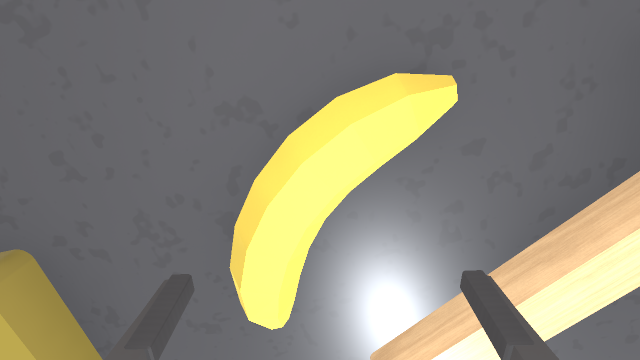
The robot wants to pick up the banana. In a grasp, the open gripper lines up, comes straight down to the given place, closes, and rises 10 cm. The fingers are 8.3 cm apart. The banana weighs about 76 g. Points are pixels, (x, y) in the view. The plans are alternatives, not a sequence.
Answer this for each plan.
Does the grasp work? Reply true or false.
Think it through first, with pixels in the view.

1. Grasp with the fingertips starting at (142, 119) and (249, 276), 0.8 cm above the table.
Way in: a finger hits the banana at (247, 301).
Answer: false

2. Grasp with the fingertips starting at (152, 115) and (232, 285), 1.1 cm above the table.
Way in: a finger hits the banana at (240, 300).
Answer: false

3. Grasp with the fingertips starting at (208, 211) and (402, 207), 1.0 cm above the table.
Way in: clear.
The fingers overlap it by 1.9 cm from their tips.
Width at the pads: 3.9 cm
Once gripped, the pads press on it about 15° from head-on.
Weight: about 76 g
Center of mass: (305, 207), 0.4 cm horizontally from the middle of where it's gripped
The pads can hold that.
Answer: true
